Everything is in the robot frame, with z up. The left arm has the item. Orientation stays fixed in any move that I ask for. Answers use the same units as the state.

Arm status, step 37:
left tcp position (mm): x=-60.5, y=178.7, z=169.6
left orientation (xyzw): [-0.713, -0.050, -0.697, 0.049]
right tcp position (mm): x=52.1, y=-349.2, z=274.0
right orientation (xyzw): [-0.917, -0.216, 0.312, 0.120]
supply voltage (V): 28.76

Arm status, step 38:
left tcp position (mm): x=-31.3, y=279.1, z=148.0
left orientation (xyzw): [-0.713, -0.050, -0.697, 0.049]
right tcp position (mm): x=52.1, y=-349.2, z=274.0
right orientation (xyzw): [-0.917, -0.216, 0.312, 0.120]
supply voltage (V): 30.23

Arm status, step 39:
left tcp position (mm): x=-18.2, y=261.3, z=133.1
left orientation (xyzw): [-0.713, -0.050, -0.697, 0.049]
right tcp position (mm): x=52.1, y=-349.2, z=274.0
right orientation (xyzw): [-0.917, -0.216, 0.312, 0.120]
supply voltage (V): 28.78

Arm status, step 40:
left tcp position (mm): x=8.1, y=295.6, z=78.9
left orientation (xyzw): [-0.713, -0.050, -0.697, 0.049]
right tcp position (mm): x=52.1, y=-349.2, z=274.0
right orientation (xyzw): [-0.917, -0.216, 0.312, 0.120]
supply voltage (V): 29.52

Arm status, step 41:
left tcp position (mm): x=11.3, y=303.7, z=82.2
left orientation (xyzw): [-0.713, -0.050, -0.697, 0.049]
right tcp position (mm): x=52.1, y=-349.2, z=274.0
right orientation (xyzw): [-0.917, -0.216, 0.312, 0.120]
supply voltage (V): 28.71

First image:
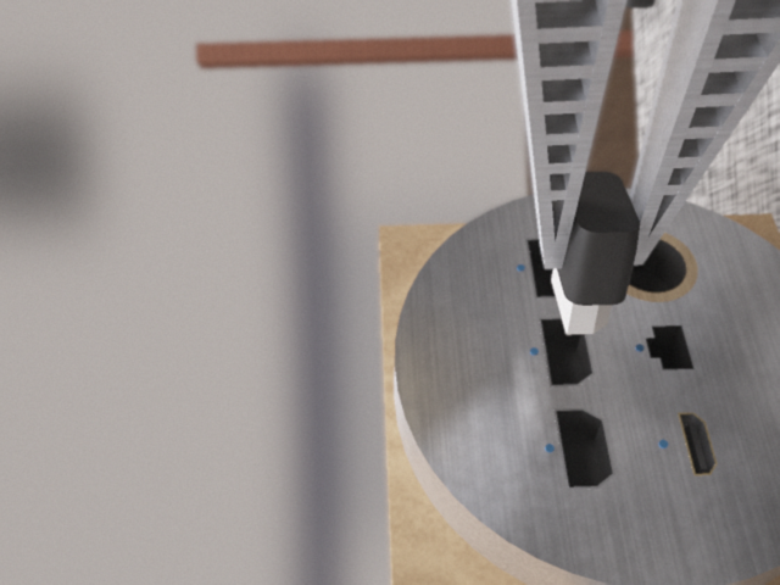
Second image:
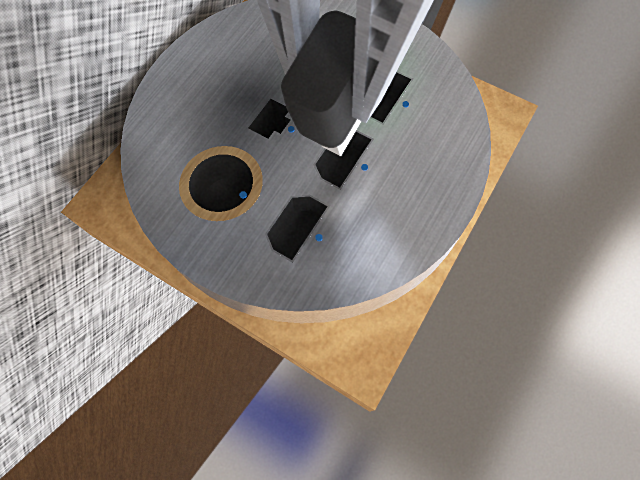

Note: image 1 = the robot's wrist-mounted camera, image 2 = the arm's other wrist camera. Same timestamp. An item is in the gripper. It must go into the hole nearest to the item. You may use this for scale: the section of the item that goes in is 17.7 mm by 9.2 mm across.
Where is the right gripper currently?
x=52.1, y=-349.2, z=274.0

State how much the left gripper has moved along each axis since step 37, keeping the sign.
x=71.8, y=125.0, z=-87.4
